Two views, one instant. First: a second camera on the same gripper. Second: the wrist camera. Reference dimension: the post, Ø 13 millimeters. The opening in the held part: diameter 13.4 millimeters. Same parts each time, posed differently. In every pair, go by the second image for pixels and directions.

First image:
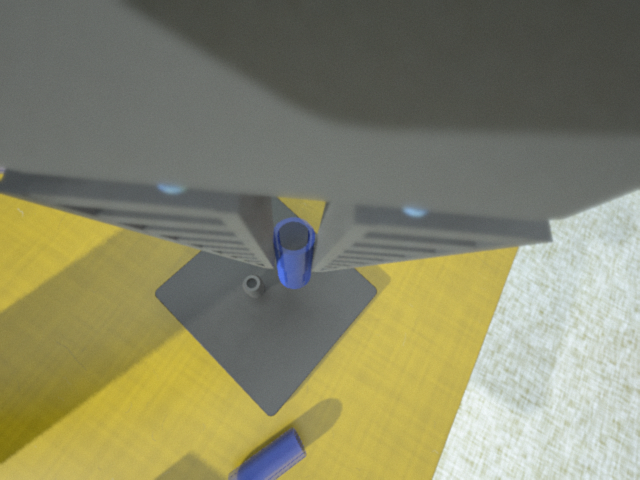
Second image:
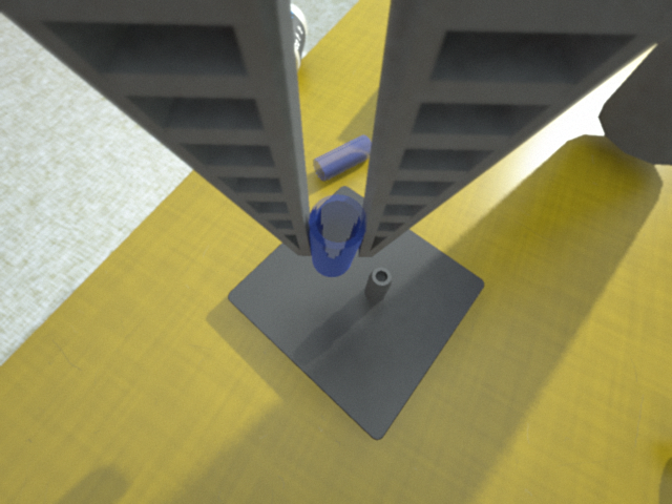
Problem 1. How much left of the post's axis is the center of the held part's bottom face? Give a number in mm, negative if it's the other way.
25.1
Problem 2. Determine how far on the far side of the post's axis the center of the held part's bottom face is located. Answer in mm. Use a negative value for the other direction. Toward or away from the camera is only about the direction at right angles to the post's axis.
-8.1
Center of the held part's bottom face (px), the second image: (331, 257)
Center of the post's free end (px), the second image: (381, 276)
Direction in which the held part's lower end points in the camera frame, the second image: [-0.06, 0.27, 0.96]

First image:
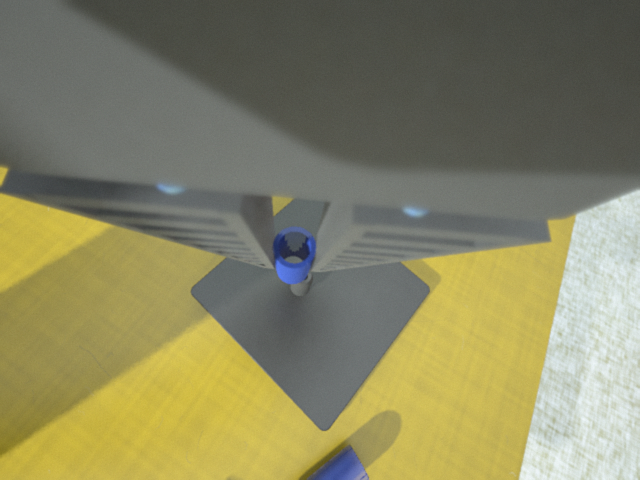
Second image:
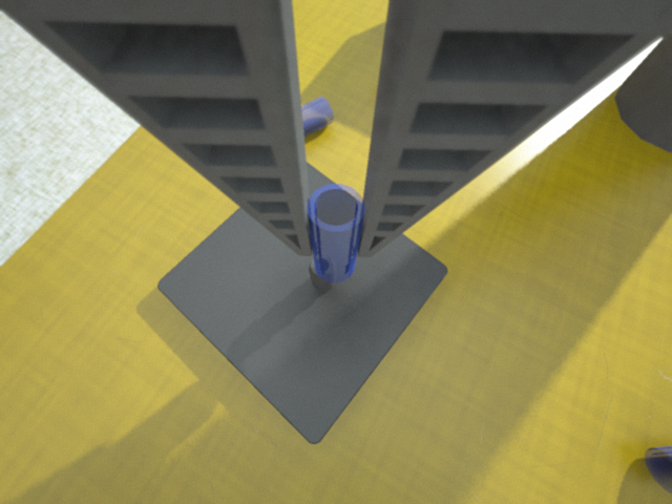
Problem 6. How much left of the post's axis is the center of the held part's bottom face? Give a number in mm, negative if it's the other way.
-5.7
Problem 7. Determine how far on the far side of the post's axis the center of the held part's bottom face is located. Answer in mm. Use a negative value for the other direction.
-1.9
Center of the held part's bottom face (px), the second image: (334, 264)
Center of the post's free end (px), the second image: (321, 265)
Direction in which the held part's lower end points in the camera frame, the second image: [-0.01, 0.44, 0.90]

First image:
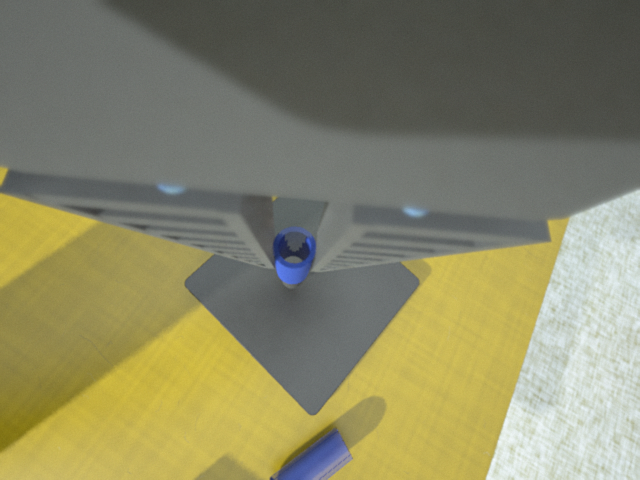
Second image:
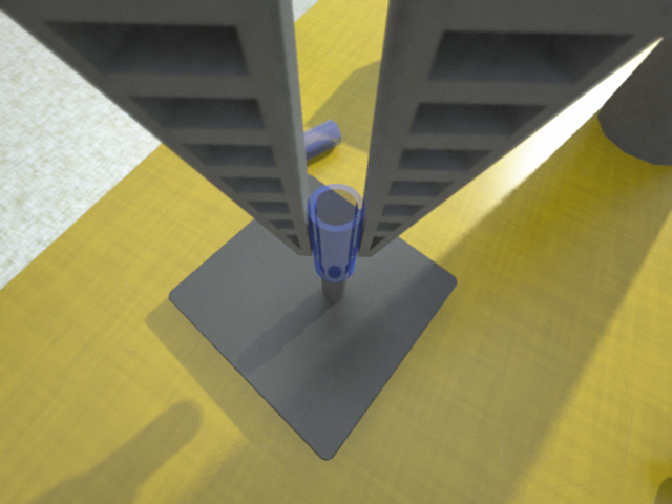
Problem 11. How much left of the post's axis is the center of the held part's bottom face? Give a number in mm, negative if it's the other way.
0.0
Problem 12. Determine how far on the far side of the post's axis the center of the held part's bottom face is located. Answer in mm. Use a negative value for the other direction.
0.0
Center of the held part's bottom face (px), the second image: (334, 264)
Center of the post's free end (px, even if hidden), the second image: (334, 272)
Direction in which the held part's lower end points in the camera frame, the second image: [-0.01, 0.44, 0.90]

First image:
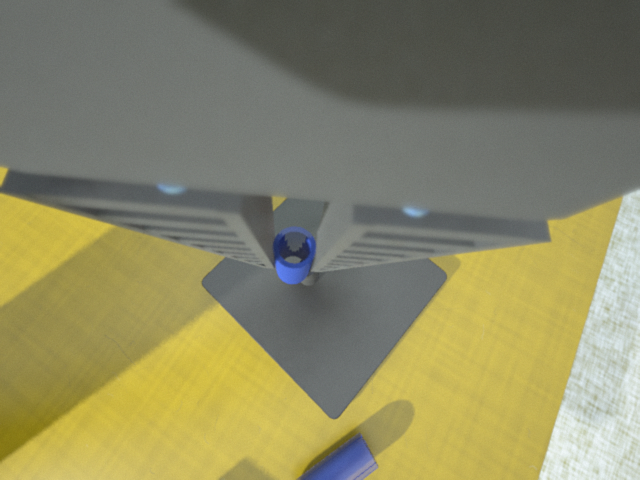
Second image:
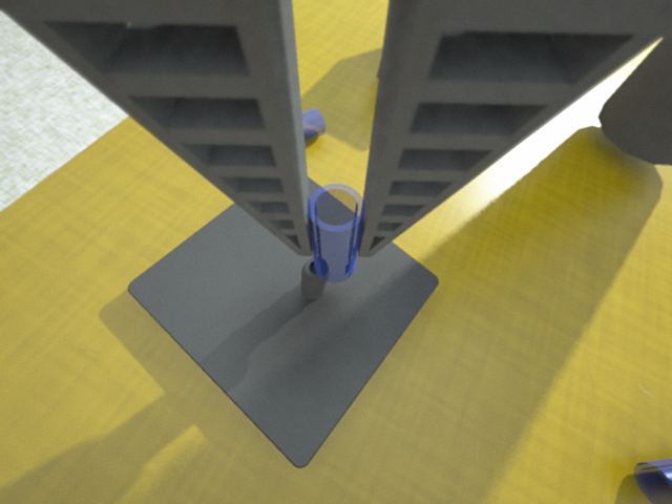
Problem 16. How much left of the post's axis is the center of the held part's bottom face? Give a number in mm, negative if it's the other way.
-7.4
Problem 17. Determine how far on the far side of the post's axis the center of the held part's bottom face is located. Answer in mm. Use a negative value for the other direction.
2.8
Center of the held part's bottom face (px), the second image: (334, 264)
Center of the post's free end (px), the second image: (316, 267)
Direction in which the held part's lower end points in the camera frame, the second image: [-0.01, 0.44, 0.90]

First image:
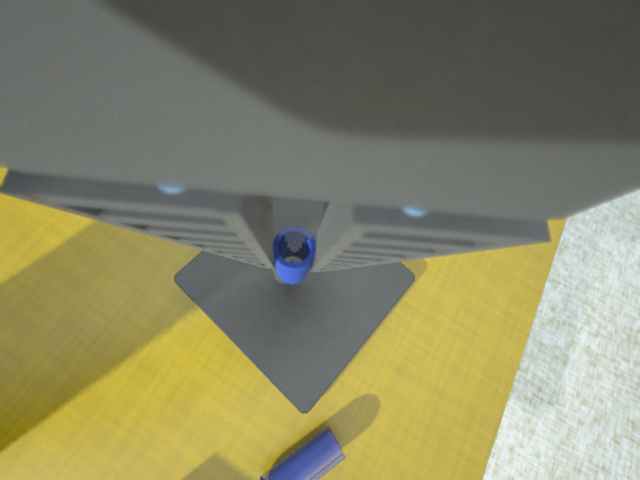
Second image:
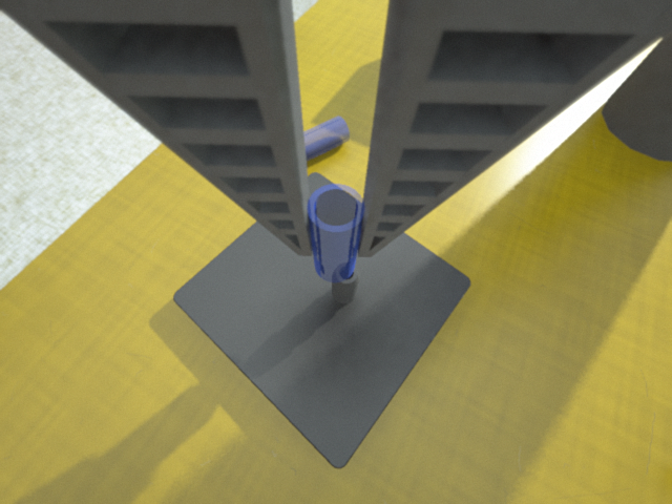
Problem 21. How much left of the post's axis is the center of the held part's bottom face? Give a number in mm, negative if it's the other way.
5.4
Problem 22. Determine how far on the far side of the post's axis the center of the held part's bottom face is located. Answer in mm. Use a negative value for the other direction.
1.9
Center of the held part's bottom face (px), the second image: (334, 264)
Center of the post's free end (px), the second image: (346, 272)
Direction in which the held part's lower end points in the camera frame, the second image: [-0.01, 0.44, 0.90]

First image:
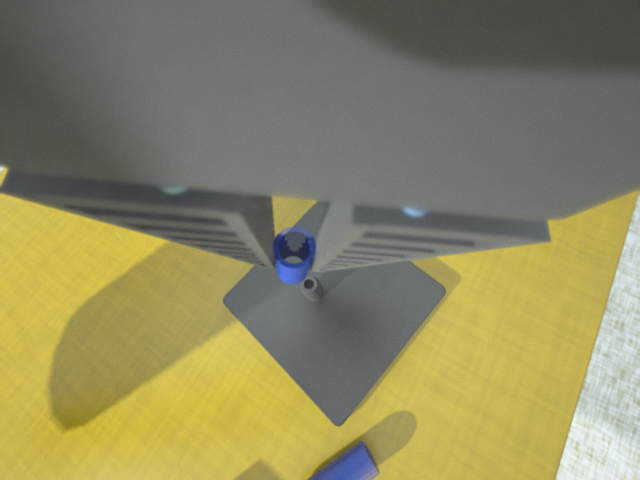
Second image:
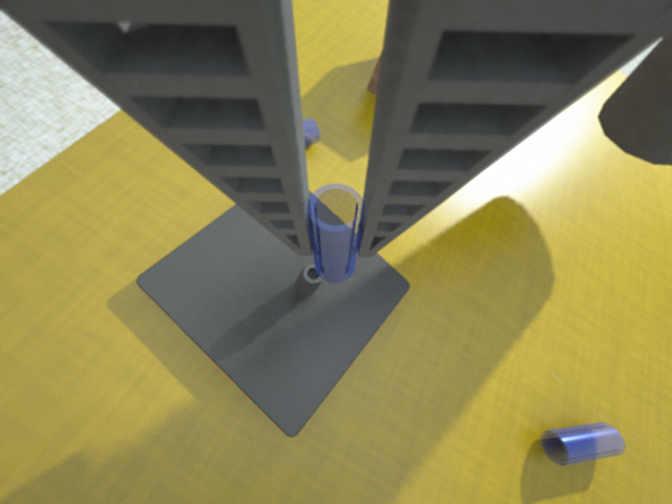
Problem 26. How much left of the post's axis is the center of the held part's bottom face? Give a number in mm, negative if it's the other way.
-4.9
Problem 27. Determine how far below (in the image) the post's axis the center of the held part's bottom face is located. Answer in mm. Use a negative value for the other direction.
3.0
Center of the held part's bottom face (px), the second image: (334, 264)
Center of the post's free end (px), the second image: (313, 273)
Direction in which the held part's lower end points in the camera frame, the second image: [-0.01, 0.44, 0.90]
